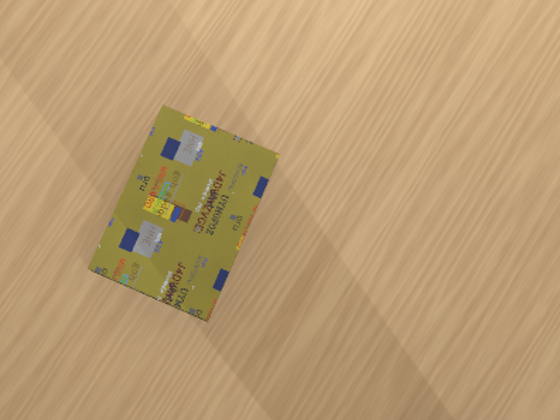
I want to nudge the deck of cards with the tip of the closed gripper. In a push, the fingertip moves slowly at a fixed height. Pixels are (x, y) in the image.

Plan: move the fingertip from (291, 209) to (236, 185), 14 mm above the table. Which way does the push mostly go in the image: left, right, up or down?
left

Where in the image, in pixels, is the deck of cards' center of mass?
(185, 213)

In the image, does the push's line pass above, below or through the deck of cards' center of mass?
Above it

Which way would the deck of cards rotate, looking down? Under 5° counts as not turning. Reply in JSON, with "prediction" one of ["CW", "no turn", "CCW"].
{"prediction": "CCW"}
